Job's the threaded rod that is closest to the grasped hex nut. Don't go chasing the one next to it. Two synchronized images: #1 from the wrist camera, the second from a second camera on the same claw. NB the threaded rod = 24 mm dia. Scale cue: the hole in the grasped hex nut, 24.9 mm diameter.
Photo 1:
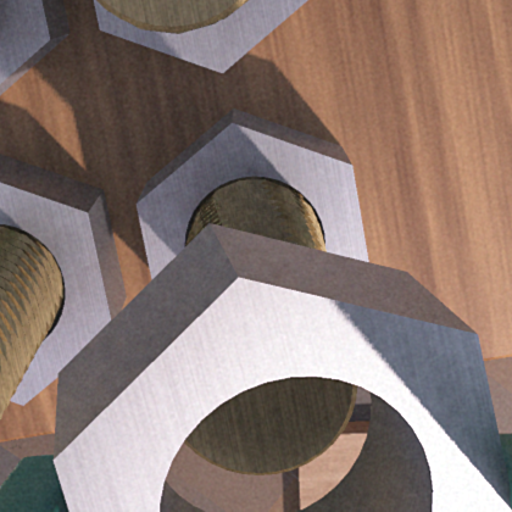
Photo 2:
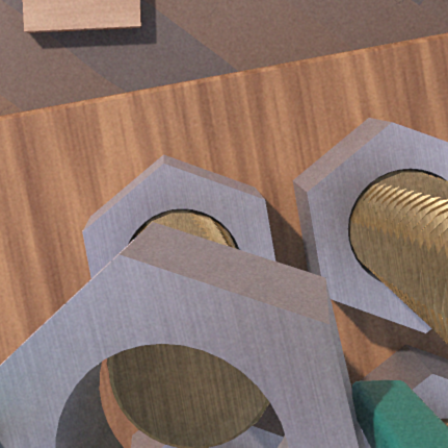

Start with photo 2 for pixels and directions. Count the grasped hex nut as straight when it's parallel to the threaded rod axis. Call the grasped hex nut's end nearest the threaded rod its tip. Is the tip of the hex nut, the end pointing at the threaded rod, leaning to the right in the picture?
Yes
